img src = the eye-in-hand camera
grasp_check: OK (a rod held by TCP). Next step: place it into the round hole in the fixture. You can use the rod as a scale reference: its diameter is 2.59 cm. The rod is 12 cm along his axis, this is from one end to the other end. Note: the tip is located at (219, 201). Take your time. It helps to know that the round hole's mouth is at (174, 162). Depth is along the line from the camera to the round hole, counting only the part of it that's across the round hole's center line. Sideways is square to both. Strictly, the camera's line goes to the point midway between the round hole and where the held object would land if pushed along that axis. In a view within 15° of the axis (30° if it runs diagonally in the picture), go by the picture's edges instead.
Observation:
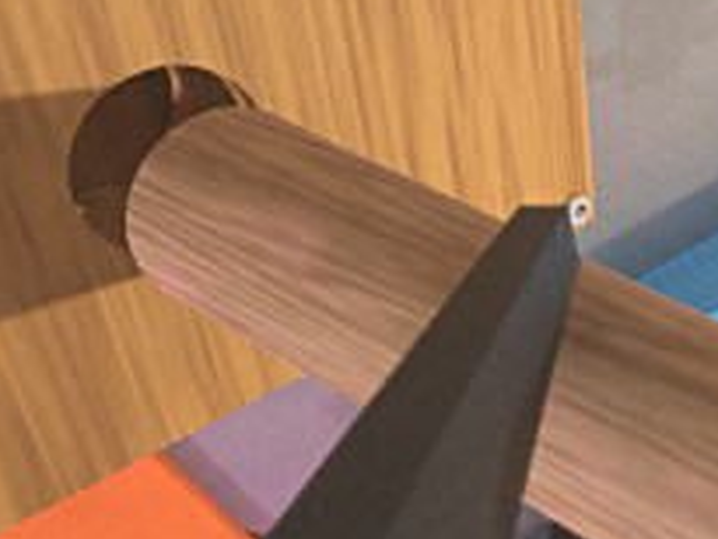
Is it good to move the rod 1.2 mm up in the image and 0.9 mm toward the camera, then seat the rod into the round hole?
Not yet. Tilt the rod's tail end 3° down in the image, pivoting on its tip. Then make that move, and guide it straight in.
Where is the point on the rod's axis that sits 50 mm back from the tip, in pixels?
(500, 348)
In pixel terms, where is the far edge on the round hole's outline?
(249, 208)
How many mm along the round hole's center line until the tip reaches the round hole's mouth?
10.2 mm
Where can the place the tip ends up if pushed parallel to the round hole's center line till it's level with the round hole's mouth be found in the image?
(174, 173)
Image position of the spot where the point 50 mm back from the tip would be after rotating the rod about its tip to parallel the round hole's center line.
(481, 362)
